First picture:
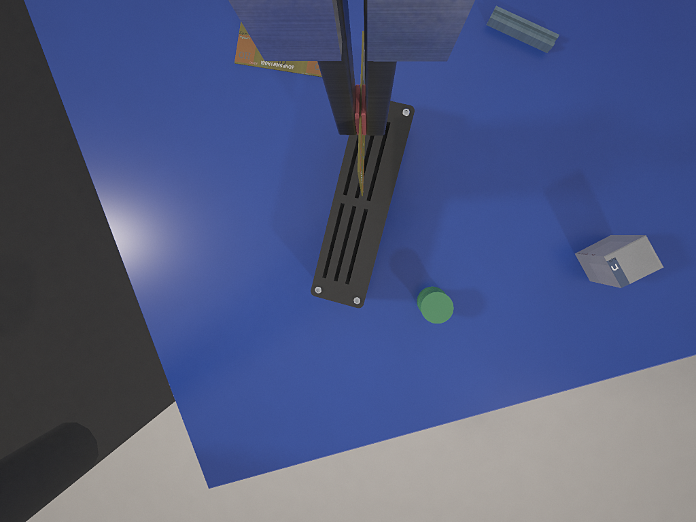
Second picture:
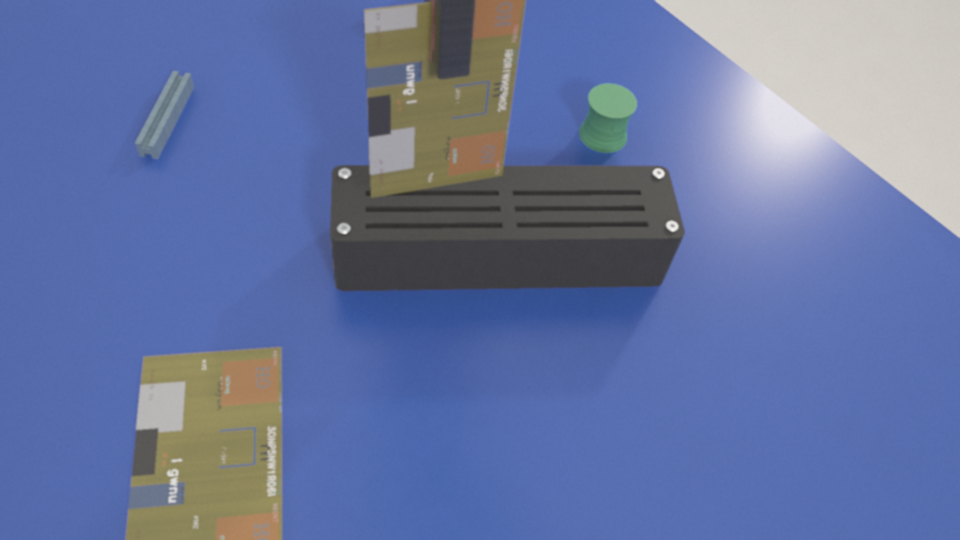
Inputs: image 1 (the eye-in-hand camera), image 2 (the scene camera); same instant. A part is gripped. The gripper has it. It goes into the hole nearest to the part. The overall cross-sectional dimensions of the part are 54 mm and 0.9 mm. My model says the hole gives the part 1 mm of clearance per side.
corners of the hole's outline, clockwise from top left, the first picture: [374, 118], [378, 119], [358, 198], [354, 197]
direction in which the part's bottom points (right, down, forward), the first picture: [0.06, -0.07, 1.00]
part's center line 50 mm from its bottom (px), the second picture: [442, 88]
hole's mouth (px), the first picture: [366, 159]

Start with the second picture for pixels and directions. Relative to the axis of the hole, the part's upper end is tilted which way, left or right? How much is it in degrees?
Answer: left, 1 degree
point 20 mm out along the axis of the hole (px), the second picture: [435, 176]
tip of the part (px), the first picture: [363, 154]

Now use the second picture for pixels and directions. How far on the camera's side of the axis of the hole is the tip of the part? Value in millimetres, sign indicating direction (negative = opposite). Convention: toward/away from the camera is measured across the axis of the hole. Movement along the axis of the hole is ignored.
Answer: +0.7
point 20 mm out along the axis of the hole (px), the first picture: [365, 151]
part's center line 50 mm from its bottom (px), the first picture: [362, 130]
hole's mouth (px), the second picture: [433, 209]

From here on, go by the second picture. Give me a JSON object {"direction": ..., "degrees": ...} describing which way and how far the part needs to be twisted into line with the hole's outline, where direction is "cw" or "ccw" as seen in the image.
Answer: {"direction": "cw", "degrees": 12}
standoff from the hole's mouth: 15.4 mm
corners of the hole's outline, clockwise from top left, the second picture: [365, 206], [500, 206], [500, 211], [365, 212]
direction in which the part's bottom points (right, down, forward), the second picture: [-0.08, 0.60, 0.79]

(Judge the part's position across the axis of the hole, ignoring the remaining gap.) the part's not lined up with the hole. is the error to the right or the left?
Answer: to the right
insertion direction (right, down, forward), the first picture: [0.10, -0.07, 0.99]
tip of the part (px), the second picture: [437, 186]
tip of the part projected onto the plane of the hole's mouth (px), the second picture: [435, 210]

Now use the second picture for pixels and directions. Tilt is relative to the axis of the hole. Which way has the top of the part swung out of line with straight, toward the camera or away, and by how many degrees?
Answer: Away from the camera, 2°
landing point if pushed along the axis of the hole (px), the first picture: [364, 160]

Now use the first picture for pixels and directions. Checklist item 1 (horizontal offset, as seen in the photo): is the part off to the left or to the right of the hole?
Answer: Left

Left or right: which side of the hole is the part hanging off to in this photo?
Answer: left
